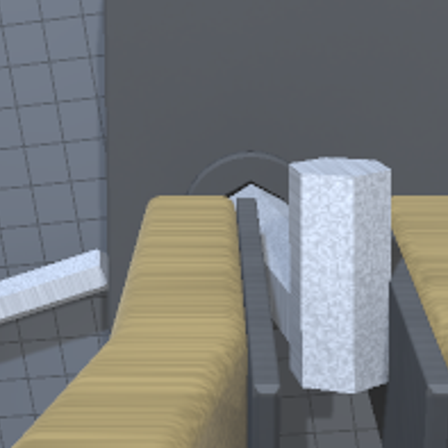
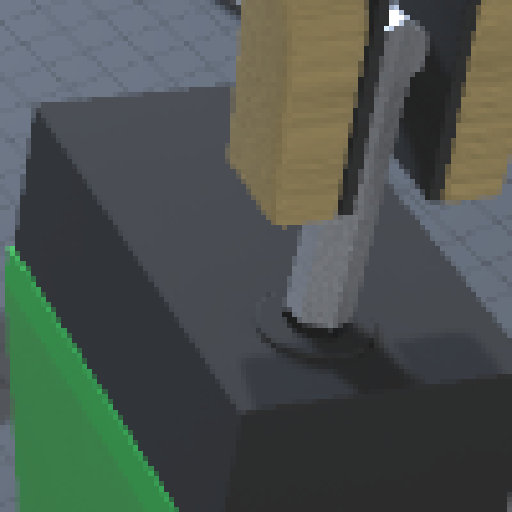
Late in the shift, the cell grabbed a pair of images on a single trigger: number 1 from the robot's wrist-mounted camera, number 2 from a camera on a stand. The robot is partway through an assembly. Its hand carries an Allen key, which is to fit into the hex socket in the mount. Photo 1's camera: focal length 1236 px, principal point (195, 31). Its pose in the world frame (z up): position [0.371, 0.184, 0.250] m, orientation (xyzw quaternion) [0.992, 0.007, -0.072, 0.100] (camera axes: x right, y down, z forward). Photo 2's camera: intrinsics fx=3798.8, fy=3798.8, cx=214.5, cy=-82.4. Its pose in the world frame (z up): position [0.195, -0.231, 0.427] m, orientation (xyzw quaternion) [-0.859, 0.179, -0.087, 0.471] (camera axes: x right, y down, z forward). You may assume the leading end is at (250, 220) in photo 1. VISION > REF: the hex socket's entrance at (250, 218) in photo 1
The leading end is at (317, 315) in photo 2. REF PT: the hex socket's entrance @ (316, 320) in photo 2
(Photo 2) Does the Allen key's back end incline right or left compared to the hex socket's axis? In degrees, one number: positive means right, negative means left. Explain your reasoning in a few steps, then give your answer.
Leading end at (317, 315)
10 mm back along its center line: (333, 248)
If it were straight, that would be at (329, 253)
The difference has a component of 3.2 px right
At about 7.58 px/mm, that's 3.2 / 7.58 = 0.4 mm
Its back end leans asin(0.4 / 10) = 2° that way, so its leading end points left
=> +2

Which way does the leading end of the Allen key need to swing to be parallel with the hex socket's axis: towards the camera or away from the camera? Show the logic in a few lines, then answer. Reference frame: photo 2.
If it were straight, the Allen key would be seen about 56° from end-on
It's seen about 66° from end-on
Its back end leans 66 - 56 = 10° away from the camera, so its leading end points towards the camera
=> Away

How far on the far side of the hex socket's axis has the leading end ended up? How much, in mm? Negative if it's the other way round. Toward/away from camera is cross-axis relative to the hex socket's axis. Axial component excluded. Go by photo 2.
0.0

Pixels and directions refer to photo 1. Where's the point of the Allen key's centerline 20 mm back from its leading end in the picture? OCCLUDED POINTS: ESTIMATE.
(287, 263)

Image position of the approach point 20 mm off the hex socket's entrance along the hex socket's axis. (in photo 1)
(264, 283)

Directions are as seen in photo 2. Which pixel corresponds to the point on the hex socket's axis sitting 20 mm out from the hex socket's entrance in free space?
(340, 195)

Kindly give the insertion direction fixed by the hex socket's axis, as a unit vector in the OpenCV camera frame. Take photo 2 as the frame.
[-0.14, 0.87, 0.48]

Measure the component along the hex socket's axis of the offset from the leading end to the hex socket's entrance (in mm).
0.8

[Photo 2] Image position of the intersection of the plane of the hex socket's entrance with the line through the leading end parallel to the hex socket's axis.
(316, 320)

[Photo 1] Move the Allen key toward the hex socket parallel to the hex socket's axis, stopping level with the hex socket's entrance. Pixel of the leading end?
(250, 218)

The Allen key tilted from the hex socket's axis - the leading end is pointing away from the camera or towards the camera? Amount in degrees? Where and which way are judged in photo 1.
5° away

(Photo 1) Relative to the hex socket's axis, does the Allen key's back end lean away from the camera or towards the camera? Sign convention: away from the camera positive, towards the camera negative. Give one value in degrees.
-5
